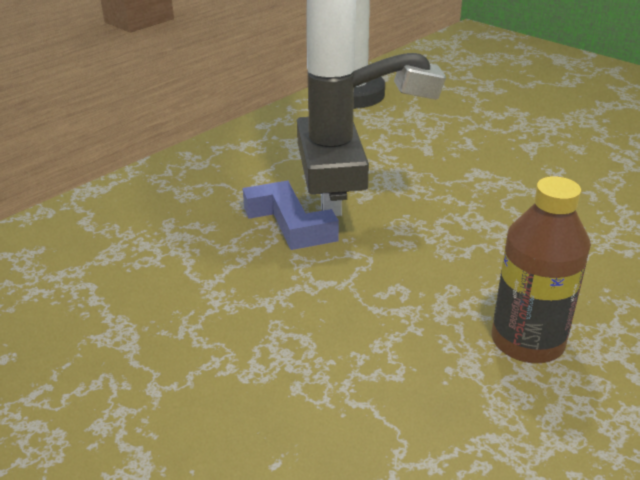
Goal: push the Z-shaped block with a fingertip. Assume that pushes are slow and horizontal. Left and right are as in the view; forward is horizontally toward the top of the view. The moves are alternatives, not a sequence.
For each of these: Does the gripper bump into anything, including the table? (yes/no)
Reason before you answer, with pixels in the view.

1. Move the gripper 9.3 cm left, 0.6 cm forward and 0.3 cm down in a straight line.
Path of the gripper's tip: [331, 211] to [239, 211]
Height above the table: 1.0 cm to 0.7 cm
After 2.2 cm, a finger hits the Z-shaped block at [300, 205].
Answer: yes

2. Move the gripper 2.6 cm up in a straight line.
Path of the gripper's tip: [331, 211] to [331, 189]
Height above the table: 1.0 cm to 3.7 cm
Nothing is in the way.
Answer: no

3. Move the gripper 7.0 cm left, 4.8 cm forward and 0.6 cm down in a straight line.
Path of the gripper's tip: [331, 211] to [264, 192]
Height above the table: 1.0 cm to 0.4 cm
After 3.1 cm, a finger hits the Z-shaped block at [297, 197].
Answer: yes
